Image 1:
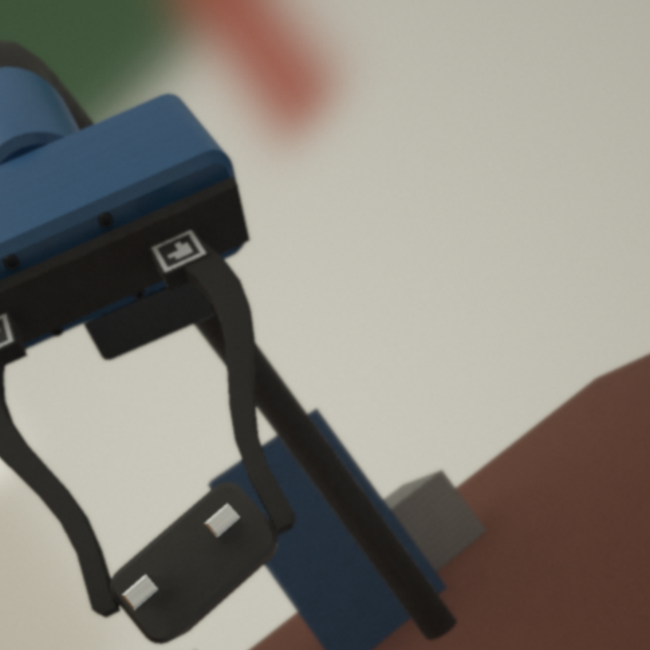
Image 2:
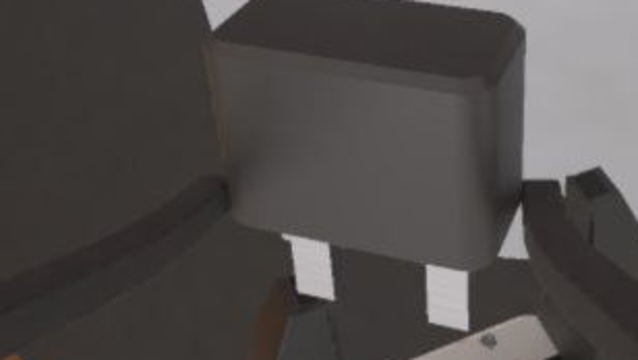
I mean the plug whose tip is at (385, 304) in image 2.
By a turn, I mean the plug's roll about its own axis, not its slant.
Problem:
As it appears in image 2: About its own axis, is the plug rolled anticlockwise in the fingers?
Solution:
No
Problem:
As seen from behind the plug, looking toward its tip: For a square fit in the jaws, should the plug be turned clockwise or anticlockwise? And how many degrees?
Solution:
Anticlockwise, 16°
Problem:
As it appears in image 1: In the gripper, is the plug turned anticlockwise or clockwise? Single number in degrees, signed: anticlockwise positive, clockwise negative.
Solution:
16
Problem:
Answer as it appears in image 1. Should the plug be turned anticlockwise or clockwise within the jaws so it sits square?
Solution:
Clockwise
